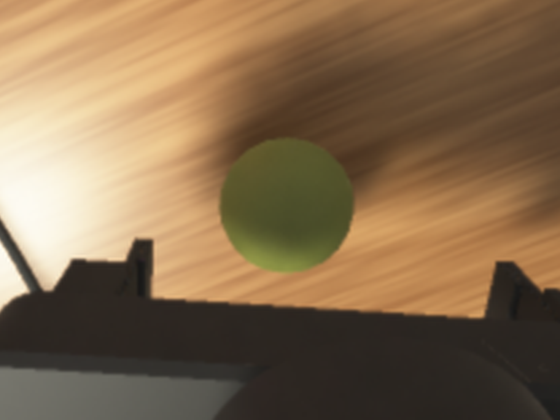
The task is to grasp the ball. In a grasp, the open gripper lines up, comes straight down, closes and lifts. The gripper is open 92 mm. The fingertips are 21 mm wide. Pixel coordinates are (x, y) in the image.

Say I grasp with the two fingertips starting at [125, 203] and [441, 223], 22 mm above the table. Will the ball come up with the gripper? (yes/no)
yes
